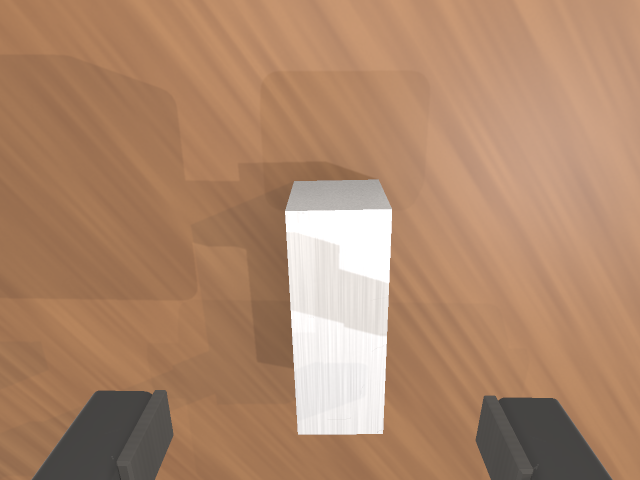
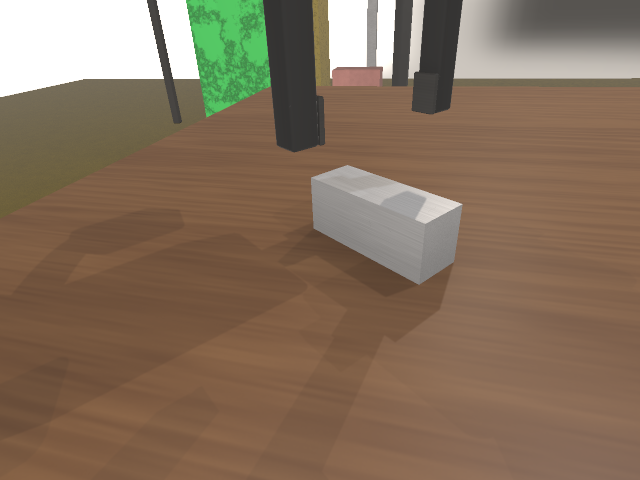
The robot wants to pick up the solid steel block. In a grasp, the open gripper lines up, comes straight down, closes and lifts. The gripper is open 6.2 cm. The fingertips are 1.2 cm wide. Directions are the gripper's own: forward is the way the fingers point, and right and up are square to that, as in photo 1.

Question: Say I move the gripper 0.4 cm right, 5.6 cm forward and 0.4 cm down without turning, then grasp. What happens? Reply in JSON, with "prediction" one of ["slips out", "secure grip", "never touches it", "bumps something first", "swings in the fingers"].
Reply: {"prediction": "secure grip"}
